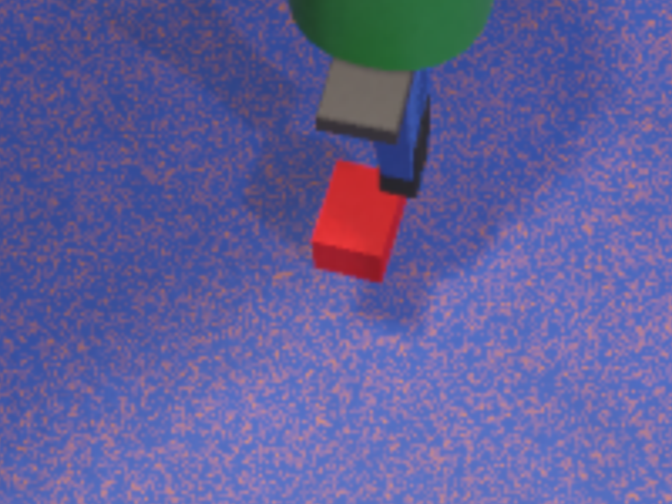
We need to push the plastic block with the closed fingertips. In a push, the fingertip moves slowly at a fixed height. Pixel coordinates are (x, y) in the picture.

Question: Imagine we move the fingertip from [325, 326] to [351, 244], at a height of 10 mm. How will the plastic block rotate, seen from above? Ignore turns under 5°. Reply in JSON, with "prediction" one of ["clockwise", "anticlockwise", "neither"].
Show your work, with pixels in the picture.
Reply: In the picture, it goes mostly up.
The center of mass is at [359, 221].
The push's line passes through the center of mass.
Pushing up, through the center of mass, slides it with almost no turn.
Answer: {"prediction": "neither"}
